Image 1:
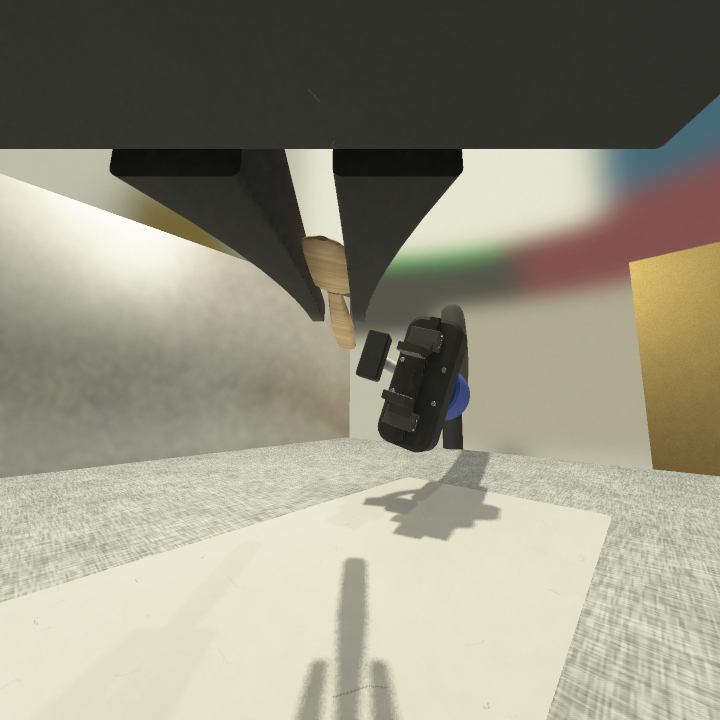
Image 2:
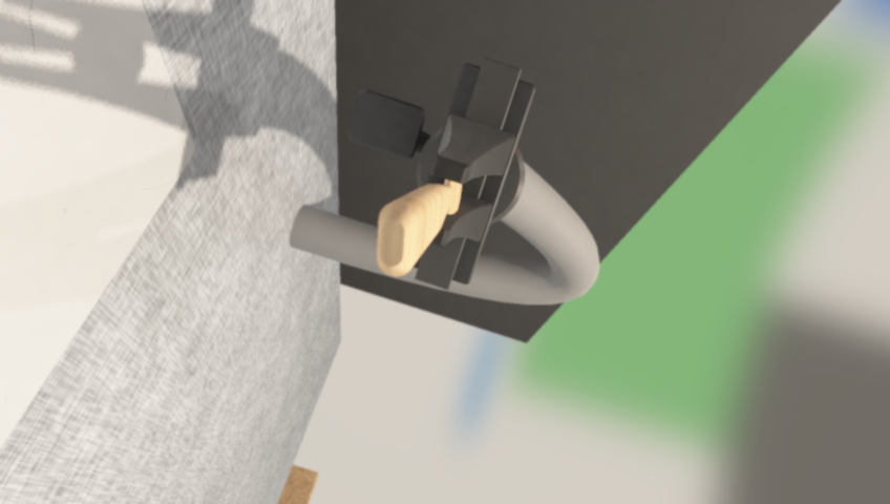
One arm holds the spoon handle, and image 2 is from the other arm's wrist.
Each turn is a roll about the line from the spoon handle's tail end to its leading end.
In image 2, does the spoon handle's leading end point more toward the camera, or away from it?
toward
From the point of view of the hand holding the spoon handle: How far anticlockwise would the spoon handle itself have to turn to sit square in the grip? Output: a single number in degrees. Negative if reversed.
13
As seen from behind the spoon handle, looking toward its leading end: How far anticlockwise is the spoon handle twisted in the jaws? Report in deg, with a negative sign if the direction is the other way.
-13
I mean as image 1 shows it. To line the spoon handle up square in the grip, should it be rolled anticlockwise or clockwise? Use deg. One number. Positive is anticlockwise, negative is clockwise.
13
